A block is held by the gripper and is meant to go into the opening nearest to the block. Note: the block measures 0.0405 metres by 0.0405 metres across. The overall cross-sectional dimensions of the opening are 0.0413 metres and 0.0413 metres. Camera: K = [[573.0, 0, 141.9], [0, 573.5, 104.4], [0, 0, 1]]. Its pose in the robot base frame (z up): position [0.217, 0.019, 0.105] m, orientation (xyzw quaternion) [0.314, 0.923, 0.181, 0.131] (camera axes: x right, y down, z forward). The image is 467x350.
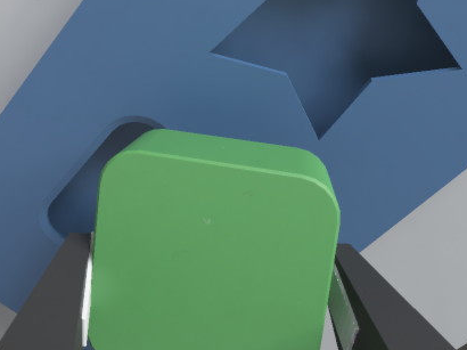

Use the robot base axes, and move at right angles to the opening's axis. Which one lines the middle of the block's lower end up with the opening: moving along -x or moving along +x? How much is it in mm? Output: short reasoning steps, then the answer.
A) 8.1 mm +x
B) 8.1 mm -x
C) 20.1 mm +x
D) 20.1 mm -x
Move right ≈ -16.2 mm, along [-0.73, 0.68, 0.00]
Move to the far side ≈ 12.1 mm, along [0.68, 0.73, 0.00]
x: -16.2 × -0.73 + 12.1 × 0.68 = 20.1 mm
Answer: C
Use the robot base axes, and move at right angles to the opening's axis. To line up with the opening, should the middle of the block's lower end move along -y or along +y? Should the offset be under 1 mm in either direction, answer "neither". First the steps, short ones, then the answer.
Move right ≈ -16.2 mm, along [-0.73, 0.68, 0.00]
Move to the far side ≈ 12.1 mm, along [0.68, 0.73, 0.00]
y: -16.2 × 0.68 + 12.1 × 0.73 = -2.2 mm
Answer: -y
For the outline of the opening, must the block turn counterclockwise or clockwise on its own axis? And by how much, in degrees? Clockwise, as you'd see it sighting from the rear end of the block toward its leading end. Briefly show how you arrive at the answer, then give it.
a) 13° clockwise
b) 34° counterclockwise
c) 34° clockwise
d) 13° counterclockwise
Across its leading end, its midline runs from (126, 216) to (316, 250)
Matched to the opening, that would run from (147, 168) to (291, 299)
So it's rolled about 34° counterclockwise
Answer: c
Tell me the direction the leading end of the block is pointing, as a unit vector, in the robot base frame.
[0.09, 0.29, -0.95]
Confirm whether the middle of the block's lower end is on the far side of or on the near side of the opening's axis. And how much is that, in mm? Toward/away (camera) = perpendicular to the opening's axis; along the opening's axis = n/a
near side, 12.1 mm
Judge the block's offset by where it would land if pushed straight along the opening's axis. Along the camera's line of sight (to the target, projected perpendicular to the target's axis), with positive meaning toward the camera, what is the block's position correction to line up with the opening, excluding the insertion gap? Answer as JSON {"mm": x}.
{"mm": -12.1}
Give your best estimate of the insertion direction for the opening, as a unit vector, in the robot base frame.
[0.00, 0.00, -1.00]
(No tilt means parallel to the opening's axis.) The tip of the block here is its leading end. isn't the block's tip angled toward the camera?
no
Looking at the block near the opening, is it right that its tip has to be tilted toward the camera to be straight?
Yes
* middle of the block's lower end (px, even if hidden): (218, 233)
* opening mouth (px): (147, 217)
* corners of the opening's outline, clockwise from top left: (130, 111), (267, 213), (161, 308), (35, 222)
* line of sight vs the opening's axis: 36°
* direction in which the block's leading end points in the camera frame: [0.23, -0.13, 0.96]
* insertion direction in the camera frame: [0.13, -0.42, 0.90]
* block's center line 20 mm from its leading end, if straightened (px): (217, 303)
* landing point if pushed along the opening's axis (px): (218, 184)
